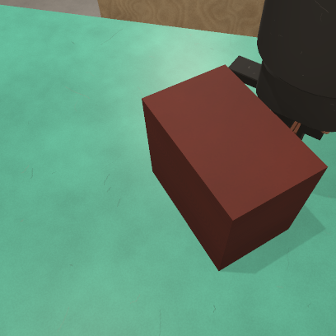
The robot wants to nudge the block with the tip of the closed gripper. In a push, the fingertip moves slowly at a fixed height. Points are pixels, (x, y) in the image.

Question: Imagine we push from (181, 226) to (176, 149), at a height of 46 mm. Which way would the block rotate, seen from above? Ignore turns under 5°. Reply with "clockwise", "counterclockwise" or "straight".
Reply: clockwise
